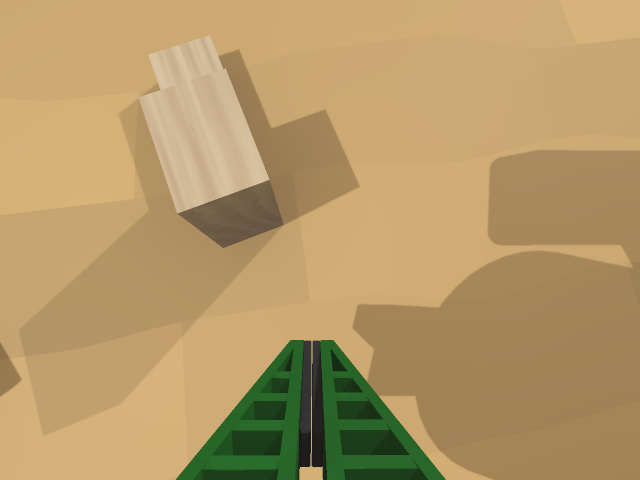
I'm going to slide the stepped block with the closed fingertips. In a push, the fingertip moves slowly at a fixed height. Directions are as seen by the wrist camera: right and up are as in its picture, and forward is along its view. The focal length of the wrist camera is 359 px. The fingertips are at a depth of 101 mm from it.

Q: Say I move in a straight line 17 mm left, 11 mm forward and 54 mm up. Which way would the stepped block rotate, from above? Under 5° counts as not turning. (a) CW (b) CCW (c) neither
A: b
